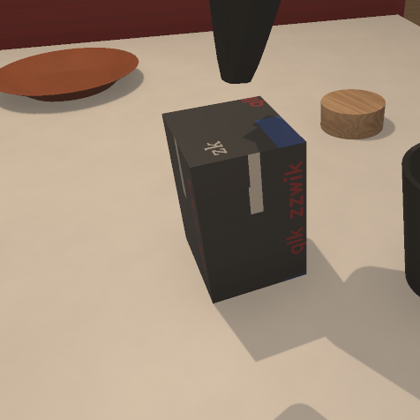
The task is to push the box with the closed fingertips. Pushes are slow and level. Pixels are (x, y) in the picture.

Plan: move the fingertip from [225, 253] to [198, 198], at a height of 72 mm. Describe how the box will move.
It slides, and turns clockwise by about 20° (seen from above).
